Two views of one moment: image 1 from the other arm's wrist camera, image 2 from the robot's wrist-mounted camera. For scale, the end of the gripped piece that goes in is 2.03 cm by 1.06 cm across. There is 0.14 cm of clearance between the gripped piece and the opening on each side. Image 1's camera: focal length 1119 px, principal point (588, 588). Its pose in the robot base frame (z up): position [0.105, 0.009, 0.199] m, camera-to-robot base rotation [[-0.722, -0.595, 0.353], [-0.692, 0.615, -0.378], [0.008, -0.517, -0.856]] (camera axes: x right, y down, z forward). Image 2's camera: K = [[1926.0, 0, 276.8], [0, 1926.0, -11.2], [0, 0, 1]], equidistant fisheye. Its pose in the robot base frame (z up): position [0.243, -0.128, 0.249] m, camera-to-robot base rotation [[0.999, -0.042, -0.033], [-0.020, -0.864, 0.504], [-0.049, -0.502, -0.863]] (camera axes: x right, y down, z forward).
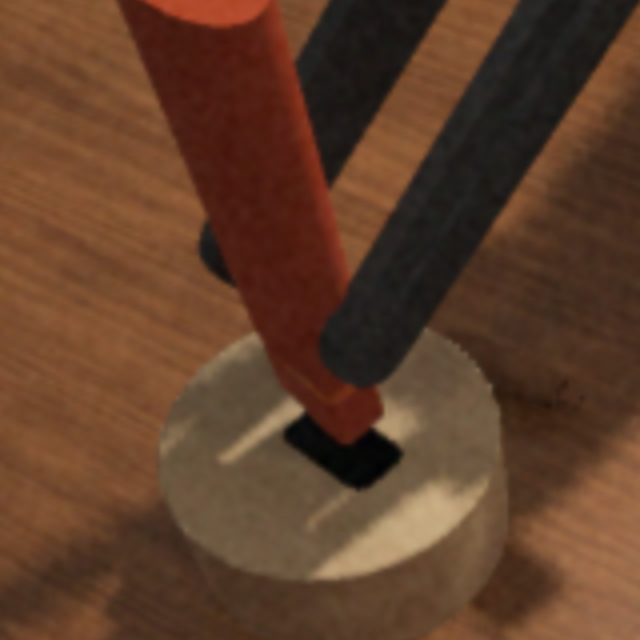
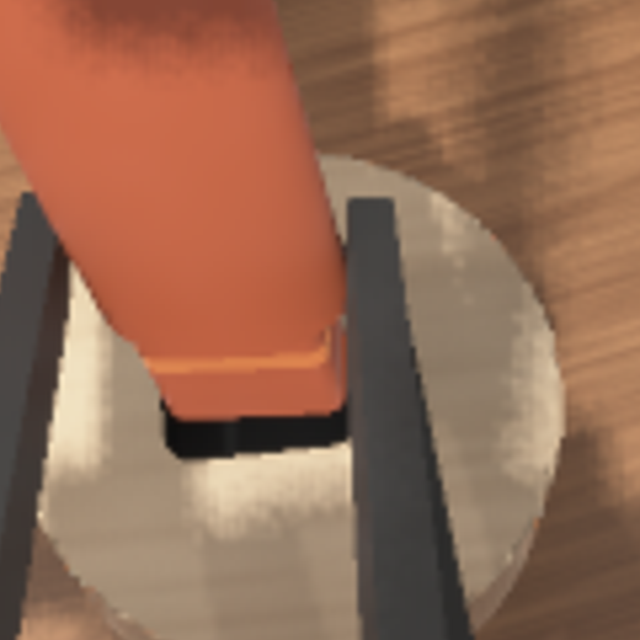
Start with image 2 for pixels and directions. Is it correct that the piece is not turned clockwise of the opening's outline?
No
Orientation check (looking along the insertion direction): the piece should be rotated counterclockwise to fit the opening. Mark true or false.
True
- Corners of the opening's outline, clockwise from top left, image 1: (275, 434), (326, 393), (410, 453), (360, 497)
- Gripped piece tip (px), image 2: (258, 375)
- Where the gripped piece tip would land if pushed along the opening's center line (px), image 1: (343, 439)
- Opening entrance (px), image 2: (257, 400)
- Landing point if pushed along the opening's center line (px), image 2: (264, 407)
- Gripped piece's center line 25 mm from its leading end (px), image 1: (303, 313)
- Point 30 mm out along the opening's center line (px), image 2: (240, 313)
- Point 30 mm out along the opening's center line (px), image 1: (310, 332)
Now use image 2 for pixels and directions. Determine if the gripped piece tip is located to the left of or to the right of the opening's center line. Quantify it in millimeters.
Right, 0.6 mm
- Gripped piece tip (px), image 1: (332, 398)
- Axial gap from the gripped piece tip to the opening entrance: 12.0 mm
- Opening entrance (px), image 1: (342, 443)
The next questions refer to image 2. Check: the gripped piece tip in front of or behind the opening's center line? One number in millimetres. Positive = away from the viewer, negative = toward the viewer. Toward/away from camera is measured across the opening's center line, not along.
-1.0
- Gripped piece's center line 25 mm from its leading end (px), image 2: (217, 277)
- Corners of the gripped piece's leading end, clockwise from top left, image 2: (177, 339), (343, 331), (342, 413), (172, 419)
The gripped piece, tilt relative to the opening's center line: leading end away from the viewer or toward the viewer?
Toward
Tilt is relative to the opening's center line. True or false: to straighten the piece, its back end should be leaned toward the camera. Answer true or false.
true
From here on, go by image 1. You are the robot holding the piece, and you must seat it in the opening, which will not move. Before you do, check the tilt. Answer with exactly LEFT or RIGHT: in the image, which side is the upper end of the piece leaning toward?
LEFT
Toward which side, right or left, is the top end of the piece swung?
left
